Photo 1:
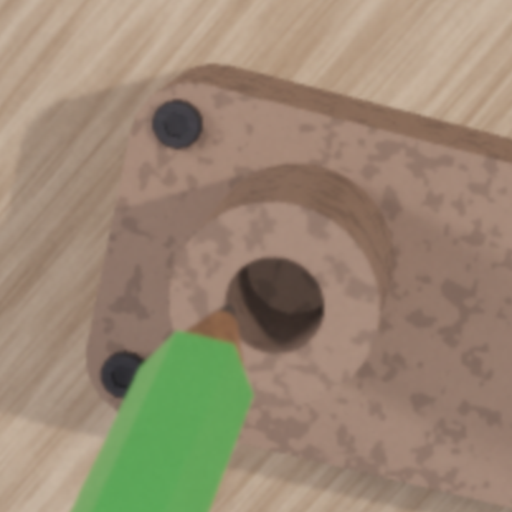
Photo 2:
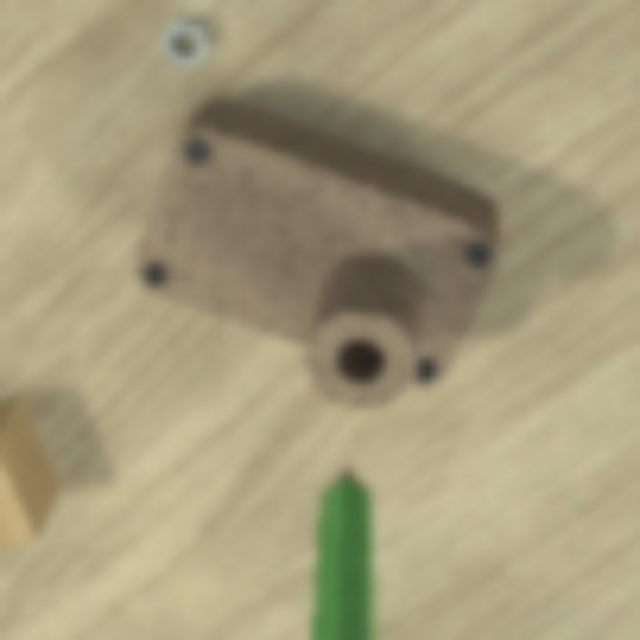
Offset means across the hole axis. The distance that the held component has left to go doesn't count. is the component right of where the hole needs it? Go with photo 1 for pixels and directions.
no
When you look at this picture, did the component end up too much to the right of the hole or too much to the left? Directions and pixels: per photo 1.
left
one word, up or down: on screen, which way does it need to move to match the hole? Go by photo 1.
down
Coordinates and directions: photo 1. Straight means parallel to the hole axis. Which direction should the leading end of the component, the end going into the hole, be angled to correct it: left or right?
left
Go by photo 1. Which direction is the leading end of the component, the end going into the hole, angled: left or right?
right
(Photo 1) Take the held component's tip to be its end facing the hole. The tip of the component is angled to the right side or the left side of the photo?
It is angled to the right side.
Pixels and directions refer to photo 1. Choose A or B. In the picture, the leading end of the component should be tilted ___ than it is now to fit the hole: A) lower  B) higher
A
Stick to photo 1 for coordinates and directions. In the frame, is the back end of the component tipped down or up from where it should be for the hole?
down
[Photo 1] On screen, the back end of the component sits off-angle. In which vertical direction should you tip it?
Up
